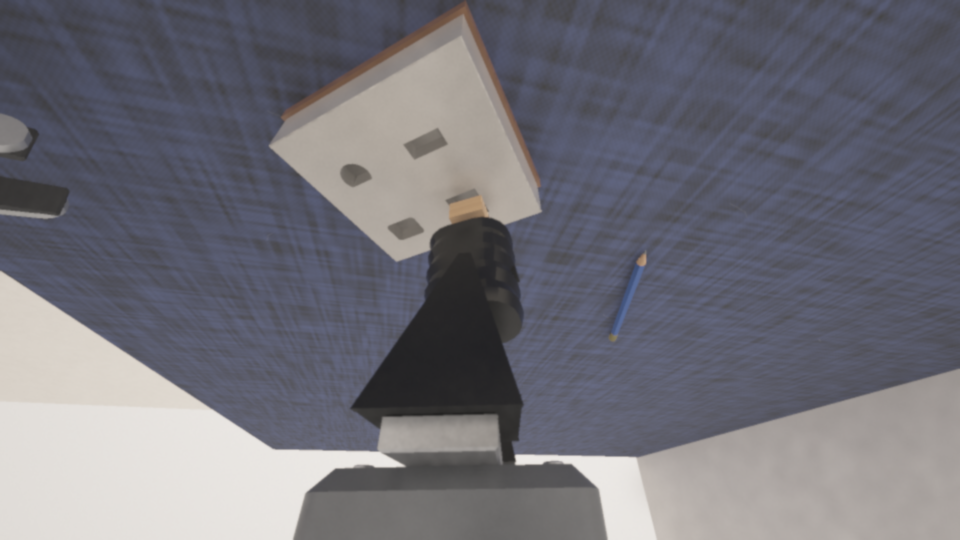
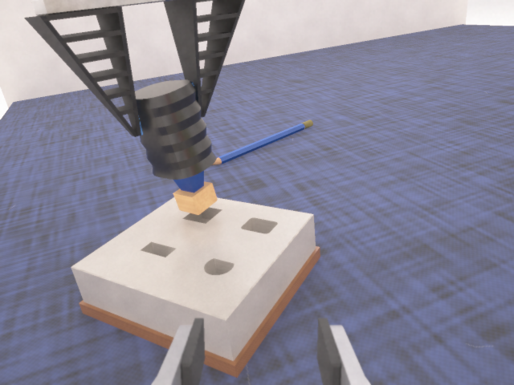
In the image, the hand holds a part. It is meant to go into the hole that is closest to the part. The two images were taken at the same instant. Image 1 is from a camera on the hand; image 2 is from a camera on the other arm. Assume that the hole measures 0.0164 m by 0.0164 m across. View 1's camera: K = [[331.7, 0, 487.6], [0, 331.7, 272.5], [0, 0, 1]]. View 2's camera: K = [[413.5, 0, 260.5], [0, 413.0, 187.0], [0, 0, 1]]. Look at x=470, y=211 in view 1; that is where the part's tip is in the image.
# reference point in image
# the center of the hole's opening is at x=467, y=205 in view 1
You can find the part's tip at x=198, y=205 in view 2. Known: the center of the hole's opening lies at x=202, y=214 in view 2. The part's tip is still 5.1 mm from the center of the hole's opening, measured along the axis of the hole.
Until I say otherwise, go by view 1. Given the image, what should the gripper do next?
Swing the part's back end 7 deg away from the viewer, pivoting on its tip. Twist it 9 deg anticlockwise, as seen from its back end. Shift the part 1.6 mm to the left and 0.7 mm away from the viewer. Then slide it straight in.
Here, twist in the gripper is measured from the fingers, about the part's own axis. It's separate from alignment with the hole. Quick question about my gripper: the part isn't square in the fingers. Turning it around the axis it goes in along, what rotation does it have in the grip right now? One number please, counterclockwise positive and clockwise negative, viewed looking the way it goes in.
14°
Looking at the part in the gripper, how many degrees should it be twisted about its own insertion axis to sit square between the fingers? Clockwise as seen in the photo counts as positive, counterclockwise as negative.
14°
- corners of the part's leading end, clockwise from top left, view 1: x=450, y=203, x=480, y=195, x=489, y=219, x=461, y=227
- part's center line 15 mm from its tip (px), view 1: x=471, y=231
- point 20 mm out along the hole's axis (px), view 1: x=466, y=235
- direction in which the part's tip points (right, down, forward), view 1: [-0.05, -0.72, 0.70]
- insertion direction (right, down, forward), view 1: [-0.02, -0.80, 0.60]
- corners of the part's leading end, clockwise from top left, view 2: x=180, y=210, x=198, y=197, x=216, y=200, x=198, y=215
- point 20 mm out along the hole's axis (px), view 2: x=196, y=182
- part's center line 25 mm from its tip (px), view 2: x=185, y=167
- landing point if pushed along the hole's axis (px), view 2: x=200, y=213
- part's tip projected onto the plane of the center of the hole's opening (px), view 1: x=470, y=204
